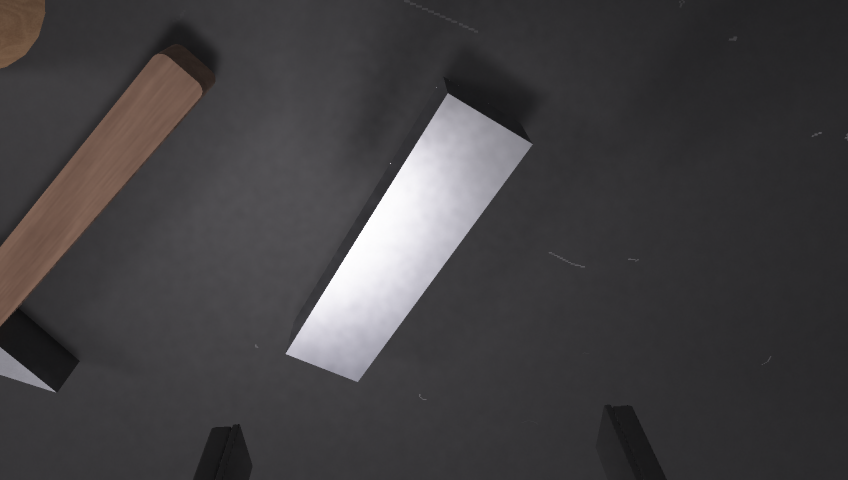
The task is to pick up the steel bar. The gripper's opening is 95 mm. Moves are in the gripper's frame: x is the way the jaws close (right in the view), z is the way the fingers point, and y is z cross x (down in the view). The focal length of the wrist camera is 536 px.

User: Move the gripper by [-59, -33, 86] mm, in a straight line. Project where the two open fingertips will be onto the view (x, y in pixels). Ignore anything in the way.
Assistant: [125, 200] and [381, 188]

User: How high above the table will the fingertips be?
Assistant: 16 mm

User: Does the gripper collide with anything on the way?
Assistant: Yes.
